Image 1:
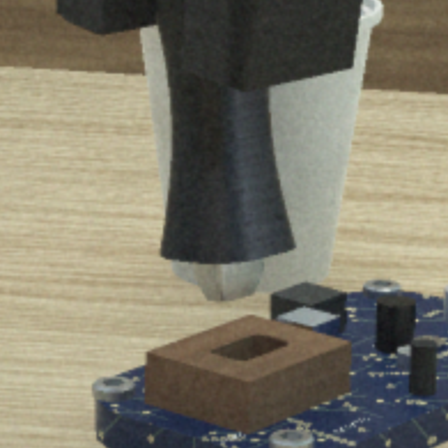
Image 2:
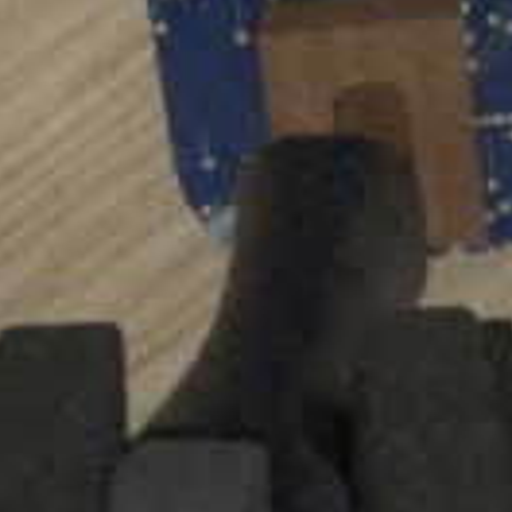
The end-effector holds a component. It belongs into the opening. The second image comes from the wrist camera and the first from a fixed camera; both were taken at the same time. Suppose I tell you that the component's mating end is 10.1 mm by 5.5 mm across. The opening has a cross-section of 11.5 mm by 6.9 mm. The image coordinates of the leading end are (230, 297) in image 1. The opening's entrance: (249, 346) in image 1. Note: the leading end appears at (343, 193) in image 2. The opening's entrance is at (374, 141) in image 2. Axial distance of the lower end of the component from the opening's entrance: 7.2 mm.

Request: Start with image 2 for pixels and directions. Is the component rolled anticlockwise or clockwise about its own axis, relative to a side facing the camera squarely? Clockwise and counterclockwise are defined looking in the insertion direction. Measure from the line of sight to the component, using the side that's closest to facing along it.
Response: Anticlockwise
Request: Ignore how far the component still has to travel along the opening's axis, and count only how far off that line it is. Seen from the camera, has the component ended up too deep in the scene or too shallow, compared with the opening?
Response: Too deep
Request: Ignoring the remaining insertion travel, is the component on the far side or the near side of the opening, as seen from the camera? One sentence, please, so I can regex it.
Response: It is on the far side.
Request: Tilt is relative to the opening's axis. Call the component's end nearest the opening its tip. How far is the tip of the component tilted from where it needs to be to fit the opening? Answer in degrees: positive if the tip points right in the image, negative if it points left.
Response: +7°
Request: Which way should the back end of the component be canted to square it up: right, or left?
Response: It should be canted right.
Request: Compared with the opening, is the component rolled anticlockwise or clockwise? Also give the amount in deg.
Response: Clockwise, 2 degrees
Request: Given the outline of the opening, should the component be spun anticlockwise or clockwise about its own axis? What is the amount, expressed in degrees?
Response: Anticlockwise, 2 degrees
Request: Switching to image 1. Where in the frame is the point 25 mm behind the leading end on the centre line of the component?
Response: (221, 125)
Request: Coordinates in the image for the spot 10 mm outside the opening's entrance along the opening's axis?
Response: (251, 281)
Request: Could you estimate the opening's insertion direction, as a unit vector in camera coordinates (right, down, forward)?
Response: [-0.06, 0.94, 0.34]
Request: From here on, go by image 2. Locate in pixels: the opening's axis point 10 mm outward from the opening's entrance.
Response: (372, 195)
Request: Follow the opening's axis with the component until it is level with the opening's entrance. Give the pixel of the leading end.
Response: (346, 154)
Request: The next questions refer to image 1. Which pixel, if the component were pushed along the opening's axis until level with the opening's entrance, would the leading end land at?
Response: (229, 344)
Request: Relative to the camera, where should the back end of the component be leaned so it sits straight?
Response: Toward the camera
